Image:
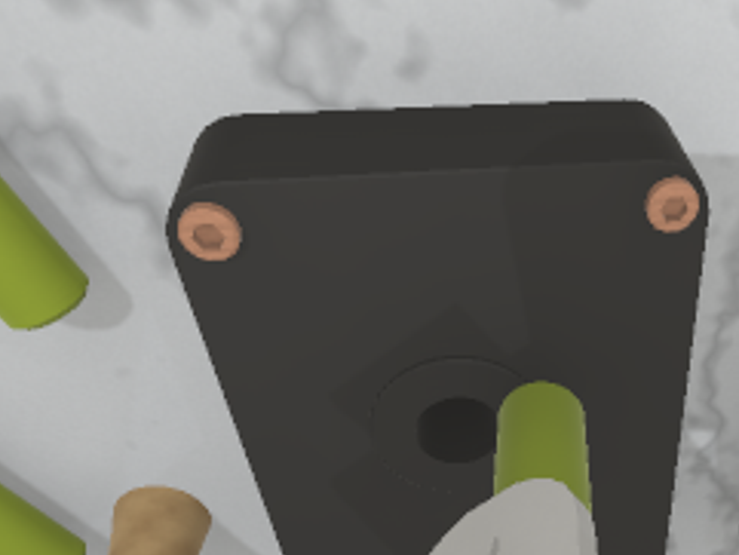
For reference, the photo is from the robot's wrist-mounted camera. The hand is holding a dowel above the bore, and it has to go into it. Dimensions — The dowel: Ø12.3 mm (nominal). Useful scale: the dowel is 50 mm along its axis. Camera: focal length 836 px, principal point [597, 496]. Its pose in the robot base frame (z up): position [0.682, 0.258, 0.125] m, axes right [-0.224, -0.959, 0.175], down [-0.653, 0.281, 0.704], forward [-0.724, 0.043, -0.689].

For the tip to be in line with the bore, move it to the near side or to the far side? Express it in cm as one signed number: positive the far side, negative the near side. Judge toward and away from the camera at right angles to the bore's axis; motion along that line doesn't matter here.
+0.50
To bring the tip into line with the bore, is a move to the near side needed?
no
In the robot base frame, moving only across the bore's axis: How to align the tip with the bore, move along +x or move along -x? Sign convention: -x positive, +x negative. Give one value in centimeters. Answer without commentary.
+0.25
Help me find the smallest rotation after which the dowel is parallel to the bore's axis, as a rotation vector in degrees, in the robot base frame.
[5, -9, 0]
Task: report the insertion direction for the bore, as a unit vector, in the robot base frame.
[0.00, 0.00, -1.00]
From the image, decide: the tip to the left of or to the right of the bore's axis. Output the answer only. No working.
right
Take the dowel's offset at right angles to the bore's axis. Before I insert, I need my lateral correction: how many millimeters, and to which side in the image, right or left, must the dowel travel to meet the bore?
12.4 mm, left
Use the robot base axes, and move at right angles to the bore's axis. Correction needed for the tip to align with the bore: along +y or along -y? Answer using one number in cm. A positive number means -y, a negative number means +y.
-1.32
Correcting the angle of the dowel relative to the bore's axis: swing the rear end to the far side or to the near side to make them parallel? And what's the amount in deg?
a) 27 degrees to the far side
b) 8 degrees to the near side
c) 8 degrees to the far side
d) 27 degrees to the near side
c
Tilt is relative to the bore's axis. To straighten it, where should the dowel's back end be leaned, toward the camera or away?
It should be leaned away from the camera.
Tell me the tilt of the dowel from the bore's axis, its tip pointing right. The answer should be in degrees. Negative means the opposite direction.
+7
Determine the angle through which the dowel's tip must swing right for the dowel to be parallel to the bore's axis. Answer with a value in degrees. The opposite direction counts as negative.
-7
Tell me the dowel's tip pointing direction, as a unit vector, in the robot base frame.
[-0.16, -0.09, -0.98]
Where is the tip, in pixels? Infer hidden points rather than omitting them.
[541, 415]
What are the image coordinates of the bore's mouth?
[458, 431]
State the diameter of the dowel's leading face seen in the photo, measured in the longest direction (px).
69 px
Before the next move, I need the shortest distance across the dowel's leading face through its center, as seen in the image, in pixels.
59 px
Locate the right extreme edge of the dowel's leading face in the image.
[576, 412]
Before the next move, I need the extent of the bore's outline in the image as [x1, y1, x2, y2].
[414, 397, 502, 463]
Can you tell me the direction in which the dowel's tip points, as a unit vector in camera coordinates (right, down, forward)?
[-0.05, -0.61, 0.79]
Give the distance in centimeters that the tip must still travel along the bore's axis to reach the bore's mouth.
0.48 cm
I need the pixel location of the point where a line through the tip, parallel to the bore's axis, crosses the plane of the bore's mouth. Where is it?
[537, 394]
